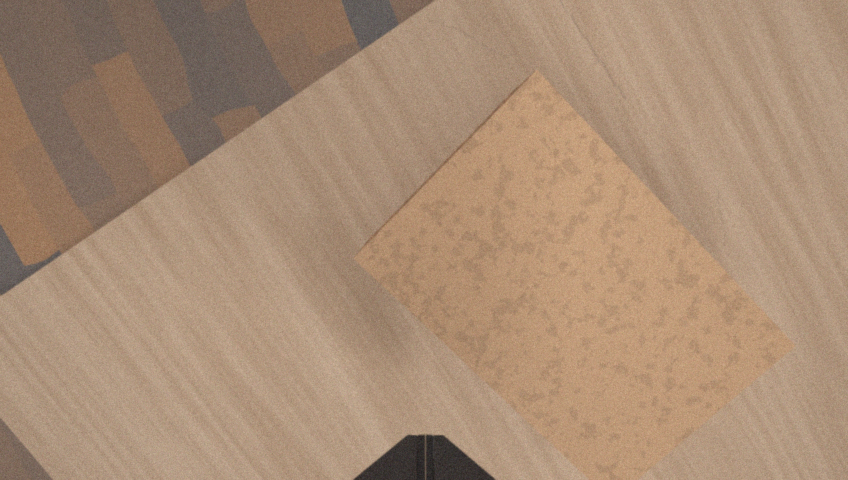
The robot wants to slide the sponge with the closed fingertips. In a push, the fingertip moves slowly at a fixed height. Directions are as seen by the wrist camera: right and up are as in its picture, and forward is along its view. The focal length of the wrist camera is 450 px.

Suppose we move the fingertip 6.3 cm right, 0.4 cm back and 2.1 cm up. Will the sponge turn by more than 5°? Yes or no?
Yes

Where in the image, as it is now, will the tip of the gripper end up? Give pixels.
(633, 378)

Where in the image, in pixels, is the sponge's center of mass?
(561, 288)

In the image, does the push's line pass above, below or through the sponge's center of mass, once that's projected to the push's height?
Below it
